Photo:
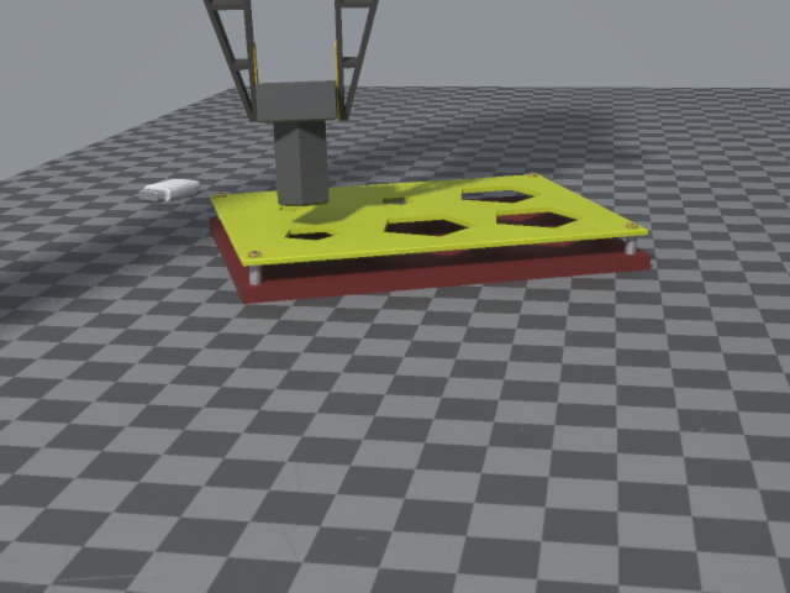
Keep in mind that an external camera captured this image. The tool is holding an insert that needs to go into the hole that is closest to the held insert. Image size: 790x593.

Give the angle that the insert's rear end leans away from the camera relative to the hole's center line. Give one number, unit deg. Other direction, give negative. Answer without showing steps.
6.5
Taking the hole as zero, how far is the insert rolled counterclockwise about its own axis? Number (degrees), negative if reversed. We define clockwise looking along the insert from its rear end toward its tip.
-13.4
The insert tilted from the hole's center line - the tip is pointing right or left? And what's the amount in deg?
0.8° right
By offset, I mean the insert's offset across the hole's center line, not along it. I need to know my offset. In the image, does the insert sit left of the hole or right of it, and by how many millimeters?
Left of it, 2.8 mm
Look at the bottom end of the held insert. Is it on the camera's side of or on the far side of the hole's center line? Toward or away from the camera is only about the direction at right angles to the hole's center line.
far side
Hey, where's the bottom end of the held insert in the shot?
(304, 204)
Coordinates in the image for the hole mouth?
(311, 233)
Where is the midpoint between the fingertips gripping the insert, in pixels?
(299, 118)
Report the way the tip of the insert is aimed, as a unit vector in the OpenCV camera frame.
[0.04, 0.98, 0.18]
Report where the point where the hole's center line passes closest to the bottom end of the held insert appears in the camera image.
(310, 211)
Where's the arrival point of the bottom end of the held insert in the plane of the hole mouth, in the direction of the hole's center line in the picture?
(305, 225)
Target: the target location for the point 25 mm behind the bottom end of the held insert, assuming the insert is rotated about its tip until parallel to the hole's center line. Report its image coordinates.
(302, 150)
